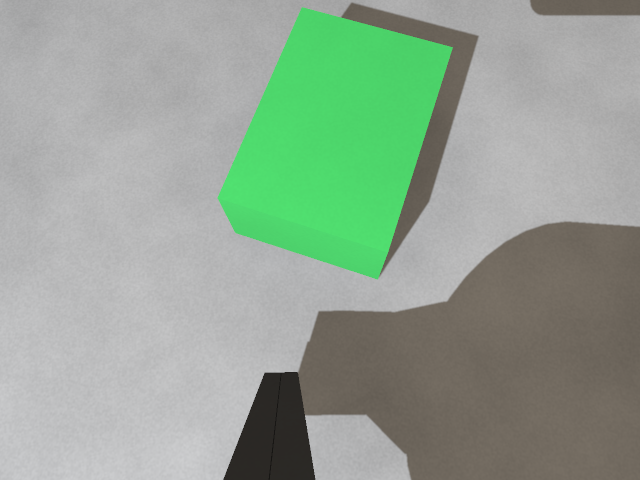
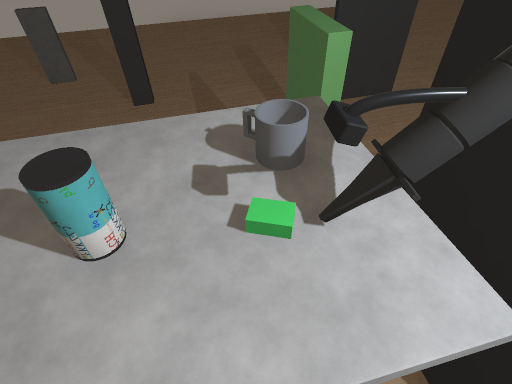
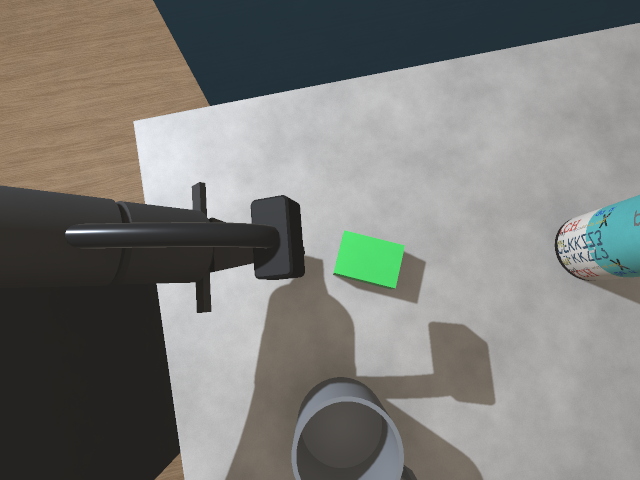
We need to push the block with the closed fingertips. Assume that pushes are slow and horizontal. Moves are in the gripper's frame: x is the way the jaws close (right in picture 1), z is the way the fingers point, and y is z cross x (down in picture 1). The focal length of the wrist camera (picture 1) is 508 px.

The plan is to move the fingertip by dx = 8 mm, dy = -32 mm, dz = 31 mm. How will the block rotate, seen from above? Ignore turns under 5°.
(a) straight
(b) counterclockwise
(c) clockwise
a

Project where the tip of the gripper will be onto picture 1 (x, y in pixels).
[314, 206]

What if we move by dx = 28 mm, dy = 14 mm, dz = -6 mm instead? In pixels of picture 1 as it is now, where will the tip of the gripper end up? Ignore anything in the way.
[406, 453]

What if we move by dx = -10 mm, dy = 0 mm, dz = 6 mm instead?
[243, 372]

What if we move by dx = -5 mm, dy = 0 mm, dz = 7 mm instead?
[262, 370]

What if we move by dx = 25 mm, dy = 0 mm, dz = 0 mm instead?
[393, 388]
